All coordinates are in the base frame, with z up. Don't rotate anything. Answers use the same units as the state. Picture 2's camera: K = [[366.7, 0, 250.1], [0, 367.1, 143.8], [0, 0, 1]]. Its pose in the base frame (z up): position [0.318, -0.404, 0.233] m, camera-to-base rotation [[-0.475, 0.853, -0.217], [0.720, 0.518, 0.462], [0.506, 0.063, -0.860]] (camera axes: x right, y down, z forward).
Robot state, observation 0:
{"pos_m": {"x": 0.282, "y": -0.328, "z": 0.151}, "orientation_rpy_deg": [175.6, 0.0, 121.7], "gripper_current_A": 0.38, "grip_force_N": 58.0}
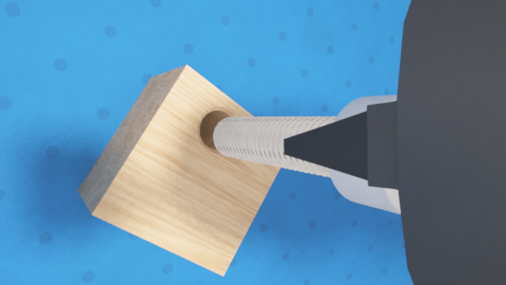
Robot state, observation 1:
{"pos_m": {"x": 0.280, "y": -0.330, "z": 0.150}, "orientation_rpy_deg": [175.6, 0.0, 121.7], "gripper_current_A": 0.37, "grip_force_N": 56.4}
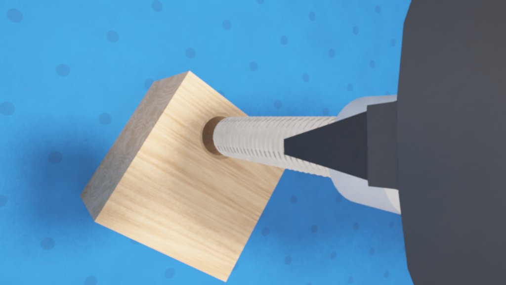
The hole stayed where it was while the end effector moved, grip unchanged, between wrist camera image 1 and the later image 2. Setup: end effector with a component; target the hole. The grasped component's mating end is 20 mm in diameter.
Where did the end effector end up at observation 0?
{"x": 0.282, "y": -0.328, "z": 0.151}

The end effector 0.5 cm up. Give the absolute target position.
{"x": 0.280, "y": -0.330, "z": 0.155}

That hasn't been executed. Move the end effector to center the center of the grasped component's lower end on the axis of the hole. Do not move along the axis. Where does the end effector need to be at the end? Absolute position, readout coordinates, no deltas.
{"x": 0.280, "y": -0.330, "z": 0.150}

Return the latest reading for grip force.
56.4 N
